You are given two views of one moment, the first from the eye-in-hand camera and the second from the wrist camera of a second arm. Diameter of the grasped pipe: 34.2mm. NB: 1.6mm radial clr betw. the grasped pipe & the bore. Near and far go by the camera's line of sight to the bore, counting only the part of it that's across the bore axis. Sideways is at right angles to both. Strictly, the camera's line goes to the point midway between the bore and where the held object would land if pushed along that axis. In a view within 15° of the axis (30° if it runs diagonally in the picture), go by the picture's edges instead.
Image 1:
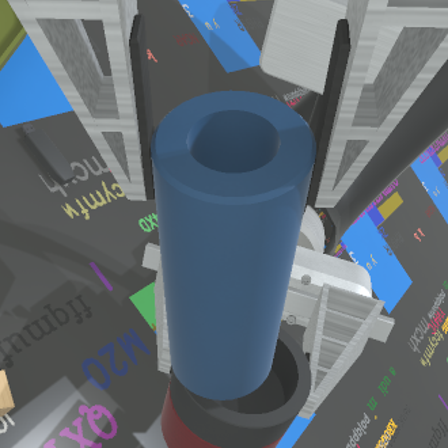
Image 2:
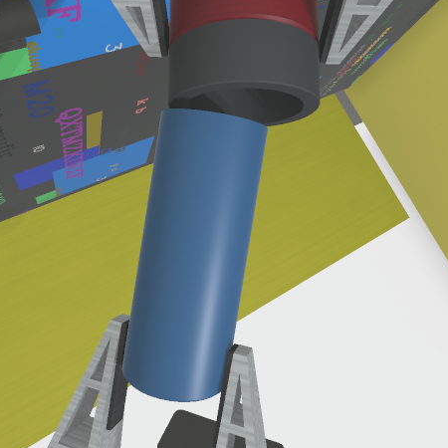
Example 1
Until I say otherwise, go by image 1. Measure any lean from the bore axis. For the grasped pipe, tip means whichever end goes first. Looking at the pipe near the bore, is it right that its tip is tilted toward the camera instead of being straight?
No
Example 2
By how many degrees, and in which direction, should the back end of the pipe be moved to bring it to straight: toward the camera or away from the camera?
7°, away from the camera
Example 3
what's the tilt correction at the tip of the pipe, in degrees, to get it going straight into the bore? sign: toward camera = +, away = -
+7°
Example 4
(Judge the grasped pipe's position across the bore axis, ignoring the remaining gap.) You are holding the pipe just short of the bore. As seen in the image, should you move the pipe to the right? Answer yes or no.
Yes
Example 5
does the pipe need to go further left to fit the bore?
no
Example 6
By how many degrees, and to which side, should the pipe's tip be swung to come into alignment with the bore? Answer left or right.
9 degrees, left
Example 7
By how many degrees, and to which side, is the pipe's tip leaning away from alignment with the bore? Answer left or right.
9 degrees, right
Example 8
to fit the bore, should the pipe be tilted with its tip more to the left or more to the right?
left
